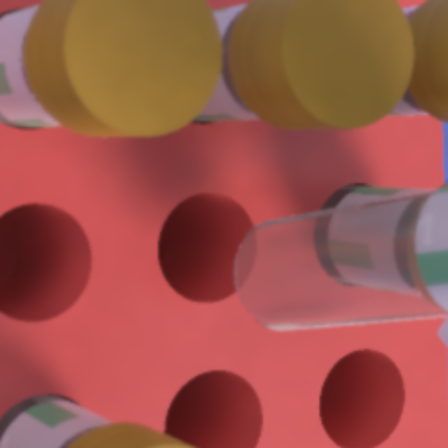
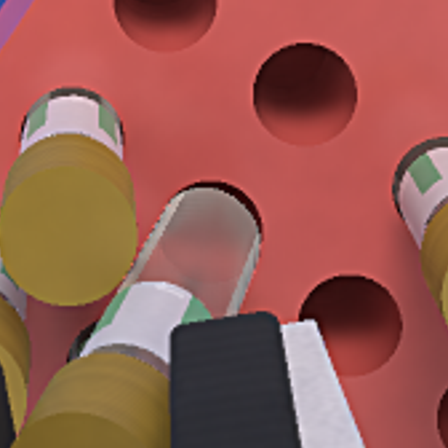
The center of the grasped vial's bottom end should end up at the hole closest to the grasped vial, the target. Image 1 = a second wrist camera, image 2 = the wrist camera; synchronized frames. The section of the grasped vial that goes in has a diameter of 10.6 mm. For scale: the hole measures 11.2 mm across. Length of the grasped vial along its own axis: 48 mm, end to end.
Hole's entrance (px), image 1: x=208, y=247
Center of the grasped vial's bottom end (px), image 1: x=273, y=275
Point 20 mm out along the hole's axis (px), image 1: x=311, y=264
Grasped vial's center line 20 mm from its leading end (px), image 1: x=427, y=254
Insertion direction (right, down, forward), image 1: [-0.51, -0.03, 0.86]
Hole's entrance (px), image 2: x=210, y=231
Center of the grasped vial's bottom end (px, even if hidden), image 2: x=210, y=235
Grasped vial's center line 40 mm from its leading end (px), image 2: x=114, y=439
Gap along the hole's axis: 0.89 cm
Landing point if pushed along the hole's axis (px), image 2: x=204, y=203
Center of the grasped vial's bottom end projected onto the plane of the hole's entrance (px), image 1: x=229, y=267

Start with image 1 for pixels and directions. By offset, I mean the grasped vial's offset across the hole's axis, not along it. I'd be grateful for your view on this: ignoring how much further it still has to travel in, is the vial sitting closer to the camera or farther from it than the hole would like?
farther

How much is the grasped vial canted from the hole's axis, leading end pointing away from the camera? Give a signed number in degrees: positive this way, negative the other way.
-9

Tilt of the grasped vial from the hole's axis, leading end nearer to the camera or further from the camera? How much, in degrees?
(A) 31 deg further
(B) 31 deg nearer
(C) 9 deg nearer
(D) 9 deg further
C

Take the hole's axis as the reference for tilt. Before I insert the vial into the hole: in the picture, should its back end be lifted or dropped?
Dropped

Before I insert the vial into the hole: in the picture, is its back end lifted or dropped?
Lifted
